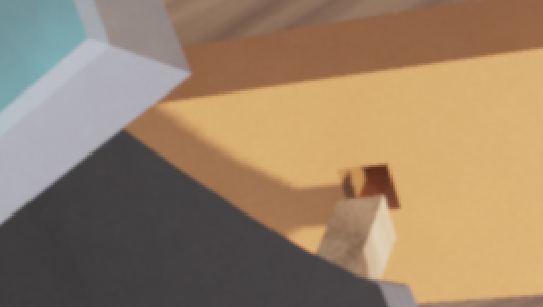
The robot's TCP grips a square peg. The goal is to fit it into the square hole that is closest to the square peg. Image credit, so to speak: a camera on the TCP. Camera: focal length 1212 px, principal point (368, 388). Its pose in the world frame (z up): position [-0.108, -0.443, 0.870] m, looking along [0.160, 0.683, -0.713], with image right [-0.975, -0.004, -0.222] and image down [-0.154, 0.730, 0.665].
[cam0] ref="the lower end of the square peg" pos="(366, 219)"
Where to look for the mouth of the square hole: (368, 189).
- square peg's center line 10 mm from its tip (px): (352, 256)
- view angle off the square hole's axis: 36°
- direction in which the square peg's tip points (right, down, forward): [0.20, -0.63, 0.75]

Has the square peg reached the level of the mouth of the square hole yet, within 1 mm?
no
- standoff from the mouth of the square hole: 5.2 mm
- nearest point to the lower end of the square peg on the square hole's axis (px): (361, 208)
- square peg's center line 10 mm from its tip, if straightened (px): (350, 259)

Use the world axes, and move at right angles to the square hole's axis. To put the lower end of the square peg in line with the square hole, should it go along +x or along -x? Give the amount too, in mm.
+x, 0.9 mm

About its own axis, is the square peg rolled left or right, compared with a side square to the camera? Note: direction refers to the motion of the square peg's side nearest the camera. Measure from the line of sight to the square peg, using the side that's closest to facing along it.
left

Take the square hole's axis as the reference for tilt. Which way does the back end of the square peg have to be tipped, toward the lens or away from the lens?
Away from the lens

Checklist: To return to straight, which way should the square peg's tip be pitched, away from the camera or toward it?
The tip should be pitched 3° toward the camera.

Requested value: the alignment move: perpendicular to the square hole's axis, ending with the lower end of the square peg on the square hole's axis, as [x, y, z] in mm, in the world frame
[0.9, -1.7, 0.0]

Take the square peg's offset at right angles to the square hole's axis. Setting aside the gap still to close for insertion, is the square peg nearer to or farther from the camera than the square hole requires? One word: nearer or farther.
farther

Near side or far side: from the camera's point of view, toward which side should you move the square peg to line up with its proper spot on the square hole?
Near side

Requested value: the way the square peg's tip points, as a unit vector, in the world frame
[0.02, 0.05, -1.00]

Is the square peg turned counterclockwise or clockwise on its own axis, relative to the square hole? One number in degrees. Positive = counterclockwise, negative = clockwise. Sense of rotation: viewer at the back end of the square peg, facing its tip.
0

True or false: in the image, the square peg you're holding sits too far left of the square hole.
False

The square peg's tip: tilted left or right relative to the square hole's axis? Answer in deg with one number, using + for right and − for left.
0

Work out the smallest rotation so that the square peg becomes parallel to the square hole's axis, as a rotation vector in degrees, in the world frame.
[-3, 1, 0]
